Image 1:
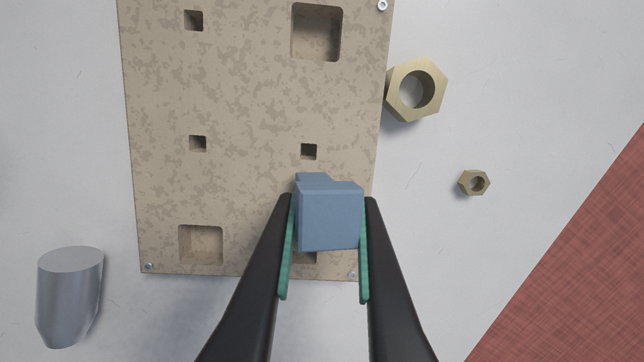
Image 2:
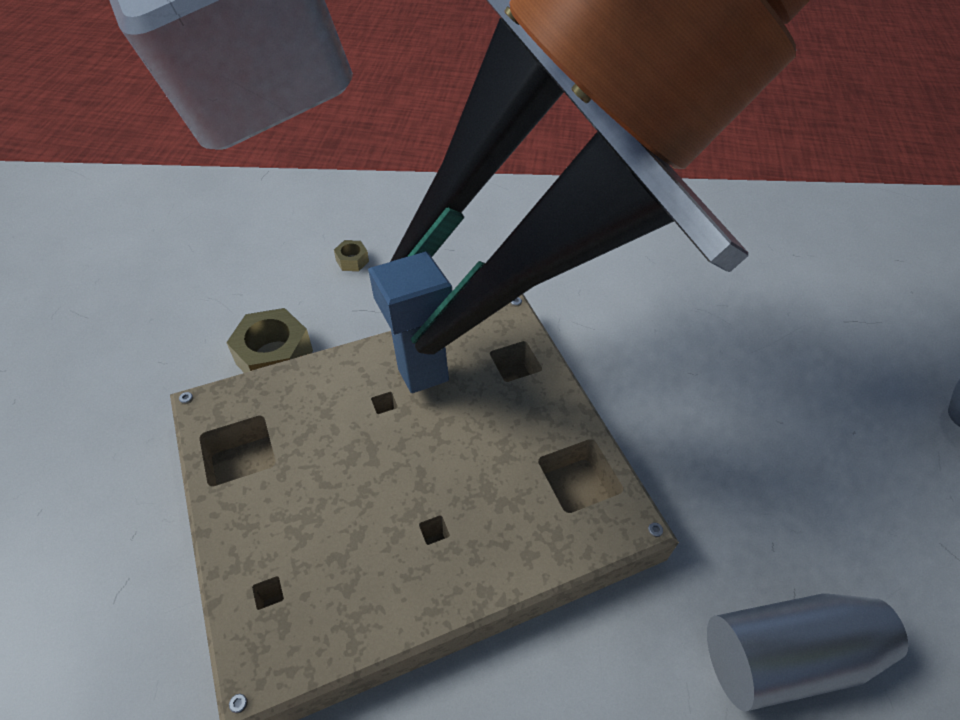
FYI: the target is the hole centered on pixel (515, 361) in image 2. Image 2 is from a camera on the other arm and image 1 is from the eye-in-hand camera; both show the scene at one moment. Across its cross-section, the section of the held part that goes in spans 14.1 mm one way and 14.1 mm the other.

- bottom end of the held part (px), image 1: [310, 187]
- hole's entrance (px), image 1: [302, 250]
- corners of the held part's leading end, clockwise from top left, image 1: [295, 172], [326, 172], [325, 202], [294, 202]
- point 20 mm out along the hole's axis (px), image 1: [300, 272]
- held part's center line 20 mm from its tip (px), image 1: [318, 200]
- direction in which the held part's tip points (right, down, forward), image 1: [-0.20, -0.23, 0.95]
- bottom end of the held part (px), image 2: [423, 374]
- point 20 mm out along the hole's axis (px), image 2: [519, 324]
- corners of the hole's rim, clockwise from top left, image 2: [488, 351], [525, 340], [543, 370], [505, 382]
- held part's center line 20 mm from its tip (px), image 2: [416, 330]
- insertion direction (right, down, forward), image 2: [-0.03, 0.62, 0.79]
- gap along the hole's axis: 6.5 mm
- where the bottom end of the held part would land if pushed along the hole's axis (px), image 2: [424, 385]
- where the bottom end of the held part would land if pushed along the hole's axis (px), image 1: [310, 184]

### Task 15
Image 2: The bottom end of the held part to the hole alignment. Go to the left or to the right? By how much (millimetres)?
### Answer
right, 32.5 mm

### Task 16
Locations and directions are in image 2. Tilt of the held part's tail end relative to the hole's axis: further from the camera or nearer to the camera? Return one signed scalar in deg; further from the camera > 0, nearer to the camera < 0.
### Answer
8

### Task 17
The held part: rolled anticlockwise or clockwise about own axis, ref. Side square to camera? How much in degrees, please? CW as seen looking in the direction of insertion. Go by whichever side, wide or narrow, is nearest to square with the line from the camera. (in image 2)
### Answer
anticlockwise, 15°

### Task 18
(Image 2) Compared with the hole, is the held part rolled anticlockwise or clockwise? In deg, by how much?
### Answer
anticlockwise, 2°

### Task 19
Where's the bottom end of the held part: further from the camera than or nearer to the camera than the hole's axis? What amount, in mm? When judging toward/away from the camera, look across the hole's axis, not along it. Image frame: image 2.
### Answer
nearer, 11.7 mm

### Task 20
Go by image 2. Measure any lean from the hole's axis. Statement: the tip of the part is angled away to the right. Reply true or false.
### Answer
true

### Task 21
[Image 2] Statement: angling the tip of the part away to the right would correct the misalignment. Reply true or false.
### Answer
false
